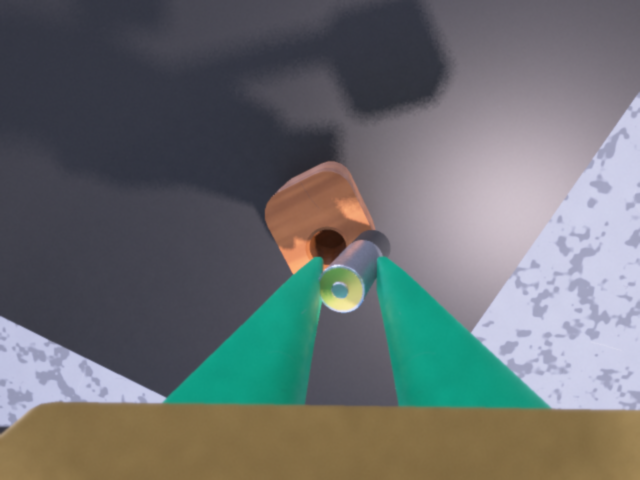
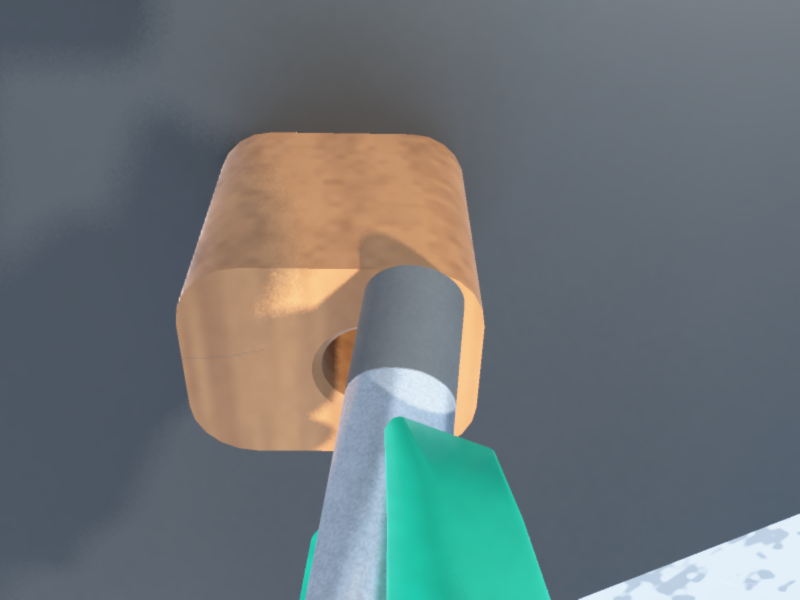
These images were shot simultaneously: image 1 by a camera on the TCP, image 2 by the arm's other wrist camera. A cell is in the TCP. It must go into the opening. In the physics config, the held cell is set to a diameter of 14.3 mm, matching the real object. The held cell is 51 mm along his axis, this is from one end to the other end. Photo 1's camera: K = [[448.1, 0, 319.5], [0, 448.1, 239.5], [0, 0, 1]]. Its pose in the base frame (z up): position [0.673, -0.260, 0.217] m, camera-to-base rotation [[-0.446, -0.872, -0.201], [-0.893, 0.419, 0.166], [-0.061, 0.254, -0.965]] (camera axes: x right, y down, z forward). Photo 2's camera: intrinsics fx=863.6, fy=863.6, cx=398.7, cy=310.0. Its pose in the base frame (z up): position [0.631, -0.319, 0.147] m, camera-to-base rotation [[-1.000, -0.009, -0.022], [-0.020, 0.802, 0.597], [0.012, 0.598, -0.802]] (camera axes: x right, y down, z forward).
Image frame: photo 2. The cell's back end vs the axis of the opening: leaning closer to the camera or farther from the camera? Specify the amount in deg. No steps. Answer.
Farther, 12 degrees
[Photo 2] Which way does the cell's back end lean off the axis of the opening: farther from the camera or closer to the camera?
Farther
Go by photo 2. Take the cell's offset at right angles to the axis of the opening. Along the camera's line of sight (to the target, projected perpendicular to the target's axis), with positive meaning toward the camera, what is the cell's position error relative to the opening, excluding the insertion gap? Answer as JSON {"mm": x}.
{"mm": 16}
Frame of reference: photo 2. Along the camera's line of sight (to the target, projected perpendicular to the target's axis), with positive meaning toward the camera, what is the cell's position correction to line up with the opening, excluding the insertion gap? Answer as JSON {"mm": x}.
{"mm": -16}
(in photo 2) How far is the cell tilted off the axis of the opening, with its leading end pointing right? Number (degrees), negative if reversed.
7
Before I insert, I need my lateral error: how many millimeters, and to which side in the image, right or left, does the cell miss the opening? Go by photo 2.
7 mm, right
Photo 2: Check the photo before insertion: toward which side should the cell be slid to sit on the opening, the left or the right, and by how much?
The left, 7 mm
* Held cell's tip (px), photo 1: (372, 247)
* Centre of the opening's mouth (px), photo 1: (327, 248)
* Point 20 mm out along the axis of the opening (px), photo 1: (325, 263)
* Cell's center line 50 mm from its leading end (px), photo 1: (340, 289)
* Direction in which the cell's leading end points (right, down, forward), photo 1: [0.29, -0.23, 0.93]
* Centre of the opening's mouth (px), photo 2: (369, 371)
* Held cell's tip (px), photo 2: (414, 298)
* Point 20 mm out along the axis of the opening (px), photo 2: (367, 466)
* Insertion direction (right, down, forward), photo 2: [-0.01, -0.60, 0.80]
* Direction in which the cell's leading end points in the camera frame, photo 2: [0.11, -0.74, 0.66]
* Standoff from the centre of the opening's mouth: 3 mm
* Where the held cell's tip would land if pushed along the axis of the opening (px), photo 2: (413, 284)
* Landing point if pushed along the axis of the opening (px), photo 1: (372, 245)
